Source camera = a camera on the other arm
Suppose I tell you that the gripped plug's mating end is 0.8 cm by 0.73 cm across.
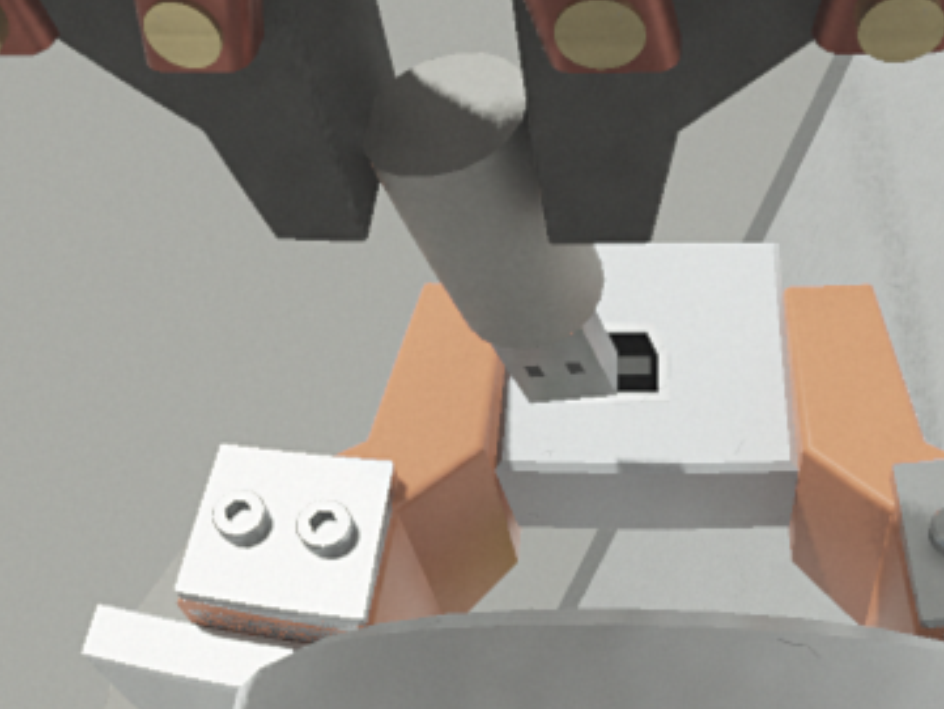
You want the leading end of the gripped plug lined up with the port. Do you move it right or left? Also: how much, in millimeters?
4.2 mm right

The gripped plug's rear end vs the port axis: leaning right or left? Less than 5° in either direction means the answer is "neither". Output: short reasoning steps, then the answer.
Tip at (574, 366)
30 mm back along its center line: (458, 143)
If it were straight, that would be at (533, 139)
The difference has a component of 76.8 px left
At about 14.48 px/mm, that's 76.8 / 14.48 = 5.3 mm
Its rear end leans asin(5.3 / 30) = 10° that way, so its tip points right
Answer: Left

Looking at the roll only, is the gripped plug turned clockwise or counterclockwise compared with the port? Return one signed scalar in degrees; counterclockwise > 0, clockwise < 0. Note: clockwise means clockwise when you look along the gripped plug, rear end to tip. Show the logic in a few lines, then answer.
Across its tip, its midline runs from (532, 370) to (618, 361)
Matched to the port, that would run from (532, 369) to (618, 362)
So it's rolled about 1° counterclockwise
Answer: 1

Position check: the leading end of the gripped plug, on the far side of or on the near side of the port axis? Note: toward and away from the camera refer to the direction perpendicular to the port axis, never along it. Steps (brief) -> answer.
Tip at (574, 366), port at (618, 361)
Gap along the axis ≈ 12.7 mm
Pushed straight in, it lands at (587, 429)
Its miss has a component of 63.3 px to the near side
Scale that way ≈ 8.52 px/mm
Offset = 63.3 / 8.52 = 7.4 mm
Answer: Near side

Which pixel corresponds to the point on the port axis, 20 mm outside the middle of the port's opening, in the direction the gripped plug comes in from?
(603, 246)

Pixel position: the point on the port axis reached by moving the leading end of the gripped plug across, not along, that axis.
(609, 293)
